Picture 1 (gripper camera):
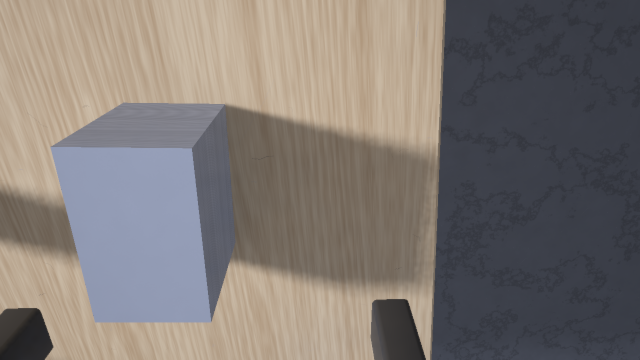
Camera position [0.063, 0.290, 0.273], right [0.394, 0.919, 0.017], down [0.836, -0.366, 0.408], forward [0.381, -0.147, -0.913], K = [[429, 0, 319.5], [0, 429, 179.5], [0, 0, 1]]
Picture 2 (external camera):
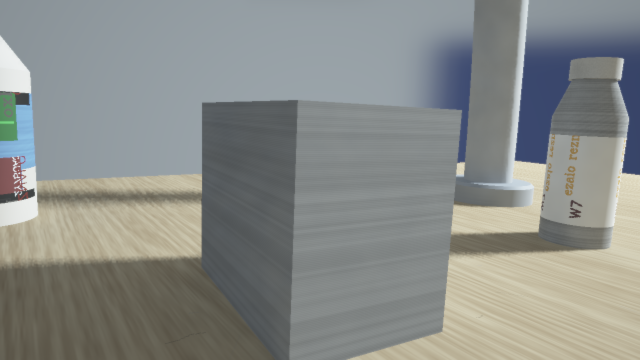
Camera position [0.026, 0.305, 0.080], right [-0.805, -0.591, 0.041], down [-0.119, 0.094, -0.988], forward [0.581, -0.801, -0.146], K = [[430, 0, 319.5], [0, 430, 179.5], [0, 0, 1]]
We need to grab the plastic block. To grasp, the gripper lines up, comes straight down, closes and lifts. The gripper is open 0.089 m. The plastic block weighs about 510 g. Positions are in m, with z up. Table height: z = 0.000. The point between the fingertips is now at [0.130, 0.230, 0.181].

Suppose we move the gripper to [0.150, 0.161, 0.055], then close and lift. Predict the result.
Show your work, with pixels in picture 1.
Open fingertips: [93, 234] and [246, 231]
Their height above the table: 0.055 m
Way in: clear.
The fingers overlap it by 0.029 m from their tips.
Width at the pads: 0.064 m
Once gripped, the pads press on it head-on.
Weight: about 510 g
Center of mass: [164, 205], 0.012 m horizontally from the middle of where it's gripped
The pads can hold that.
Answer: It's held firmly, and lifts cleanly.

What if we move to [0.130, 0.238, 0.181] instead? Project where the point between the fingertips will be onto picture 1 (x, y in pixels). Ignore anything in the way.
[236, 315]

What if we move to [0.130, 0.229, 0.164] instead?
[218, 287]

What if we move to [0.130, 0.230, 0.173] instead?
[216, 304]

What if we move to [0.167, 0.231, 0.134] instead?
[283, 305]
